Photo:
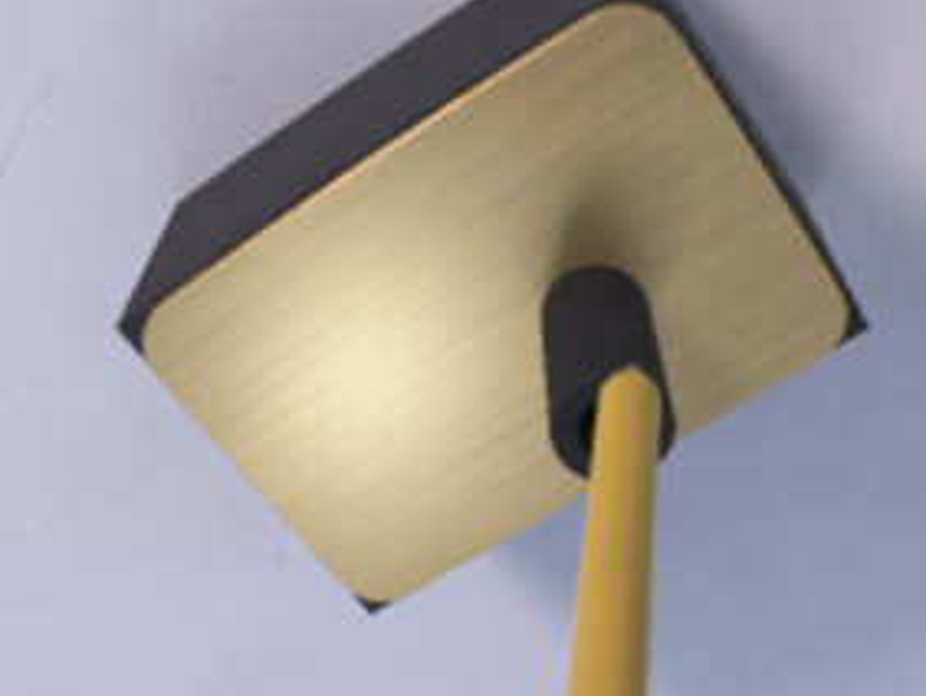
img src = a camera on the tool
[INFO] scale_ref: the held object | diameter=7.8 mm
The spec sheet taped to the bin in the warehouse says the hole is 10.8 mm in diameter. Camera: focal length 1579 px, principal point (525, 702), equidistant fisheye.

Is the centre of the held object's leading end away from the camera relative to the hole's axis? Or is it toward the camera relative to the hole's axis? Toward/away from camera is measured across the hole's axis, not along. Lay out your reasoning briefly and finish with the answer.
Leading end at (632, 365), hole at (612, 430)
Gap along the axis ≈ 6.6 mm
Pushed straight in, it lands at (628, 344)
Its miss has a component of 81.9 px toward the camera
Scale that way ≈ 6.3 px/mm
Offset = 81.9 / 6.3 = 13.0 mm
Answer: toward
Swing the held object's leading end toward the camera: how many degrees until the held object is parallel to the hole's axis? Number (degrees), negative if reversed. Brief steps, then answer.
Leading end at (632, 365)
50 mm back along its center line: (618, 553)
If it were straight, that would be at (669, 566)
The difference has a component of 18.7 px toward the camera
At about 7.73 px/mm, that's 18.7 / 7.73 = 2.4 mm
Its back end leans asin(2.4 / 50) = 3° that way, so its leading end points away from the camera
Answer: 3
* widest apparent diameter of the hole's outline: 76 px
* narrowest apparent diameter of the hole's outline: 66 px
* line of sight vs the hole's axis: 28°
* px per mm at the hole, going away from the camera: 6.1
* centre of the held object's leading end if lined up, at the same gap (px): (616, 452)
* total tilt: 7°
